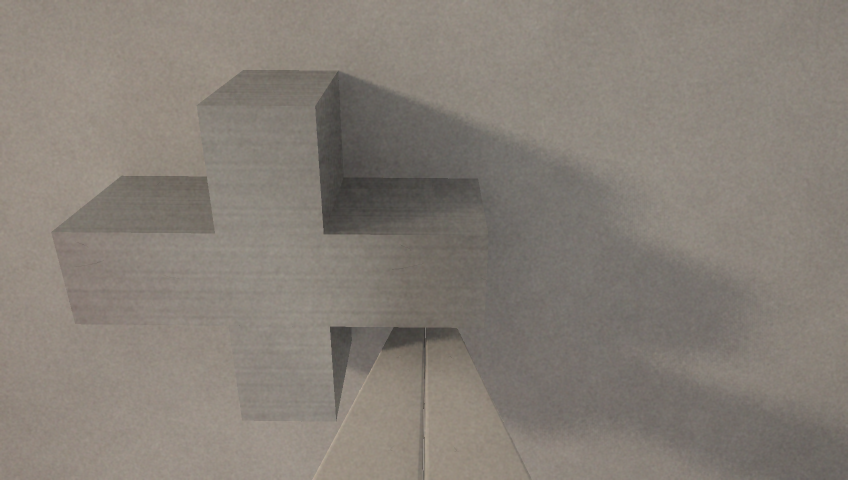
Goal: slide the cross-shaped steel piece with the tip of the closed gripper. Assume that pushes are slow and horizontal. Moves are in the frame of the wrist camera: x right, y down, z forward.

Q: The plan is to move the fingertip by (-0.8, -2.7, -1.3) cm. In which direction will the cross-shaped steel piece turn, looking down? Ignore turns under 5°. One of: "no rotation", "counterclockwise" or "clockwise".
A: counterclockwise

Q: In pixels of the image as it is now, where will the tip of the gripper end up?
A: (388, 227)
